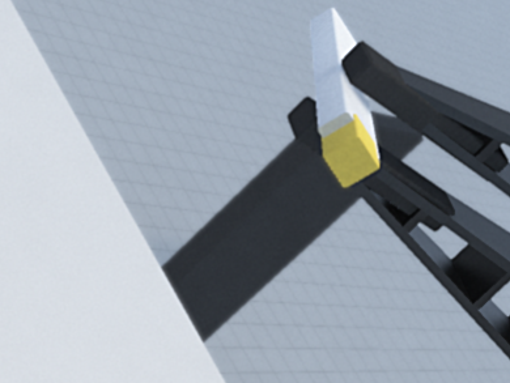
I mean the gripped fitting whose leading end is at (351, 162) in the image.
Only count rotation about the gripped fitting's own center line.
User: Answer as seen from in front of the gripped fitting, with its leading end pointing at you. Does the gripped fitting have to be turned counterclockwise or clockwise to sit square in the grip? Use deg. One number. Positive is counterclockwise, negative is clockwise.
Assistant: 15.8
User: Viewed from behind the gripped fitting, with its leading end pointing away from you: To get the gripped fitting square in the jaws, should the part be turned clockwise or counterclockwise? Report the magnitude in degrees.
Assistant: 15.8 degrees clockwise
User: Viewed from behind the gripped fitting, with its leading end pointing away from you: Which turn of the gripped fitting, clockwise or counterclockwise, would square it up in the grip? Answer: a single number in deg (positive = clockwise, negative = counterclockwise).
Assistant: 15.8
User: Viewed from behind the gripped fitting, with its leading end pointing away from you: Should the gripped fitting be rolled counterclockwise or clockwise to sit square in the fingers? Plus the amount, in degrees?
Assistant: 15.8 degrees clockwise
